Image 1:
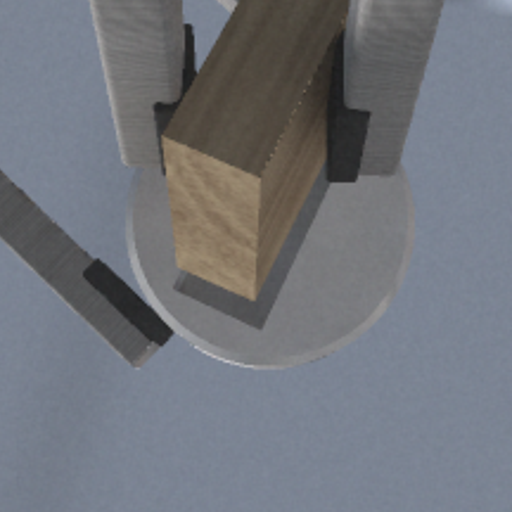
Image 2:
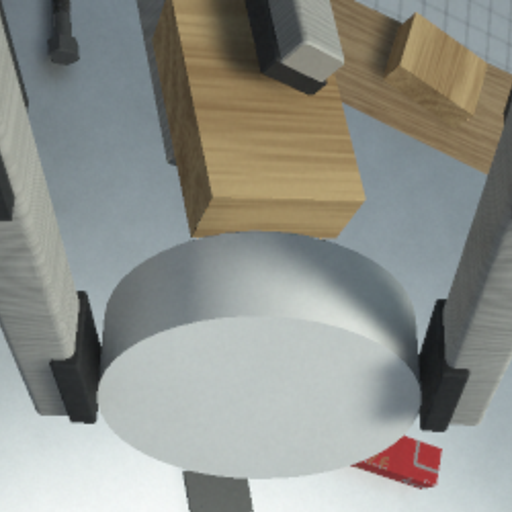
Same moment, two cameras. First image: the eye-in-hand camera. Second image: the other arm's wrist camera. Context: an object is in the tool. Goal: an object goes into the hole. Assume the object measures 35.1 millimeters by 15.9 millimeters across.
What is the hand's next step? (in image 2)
Tilt the object's tail end 11.3° right and 10.5° to the far side, pivoting on its leading end. Then slide it straight in.

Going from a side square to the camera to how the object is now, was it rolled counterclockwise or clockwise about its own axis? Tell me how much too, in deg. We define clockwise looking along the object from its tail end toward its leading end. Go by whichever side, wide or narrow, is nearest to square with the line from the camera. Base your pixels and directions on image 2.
Counterclockwise, 27.5°

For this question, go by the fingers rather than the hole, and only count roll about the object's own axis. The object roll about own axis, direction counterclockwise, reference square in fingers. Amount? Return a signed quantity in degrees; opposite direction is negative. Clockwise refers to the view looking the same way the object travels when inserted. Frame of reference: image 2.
-23.3
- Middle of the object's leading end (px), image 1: [255, 207]
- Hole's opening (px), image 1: [257, 225]
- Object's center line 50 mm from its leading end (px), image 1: [261, 67]
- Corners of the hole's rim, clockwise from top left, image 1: [252, 122], [340, 163], [261, 330], [172, 288]
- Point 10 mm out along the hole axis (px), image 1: [257, 218]
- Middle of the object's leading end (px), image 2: [278, 219]
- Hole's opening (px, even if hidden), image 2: [274, 323]
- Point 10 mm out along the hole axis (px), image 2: [274, 283]
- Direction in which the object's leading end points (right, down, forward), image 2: [0.19, 0.95, -0.25]
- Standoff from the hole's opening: 27 mm
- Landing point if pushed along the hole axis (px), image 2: [278, 323]
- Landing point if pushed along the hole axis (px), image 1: [255, 228]

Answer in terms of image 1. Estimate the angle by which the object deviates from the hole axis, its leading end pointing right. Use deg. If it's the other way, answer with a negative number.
-0.7

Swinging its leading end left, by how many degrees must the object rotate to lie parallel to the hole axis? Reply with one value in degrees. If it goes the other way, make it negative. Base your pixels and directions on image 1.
-0.7

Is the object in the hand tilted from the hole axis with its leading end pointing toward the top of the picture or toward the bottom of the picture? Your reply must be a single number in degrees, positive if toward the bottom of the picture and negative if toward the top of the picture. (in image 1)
15.4

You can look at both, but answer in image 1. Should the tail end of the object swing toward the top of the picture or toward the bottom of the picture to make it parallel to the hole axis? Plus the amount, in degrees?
Down, 15.4°
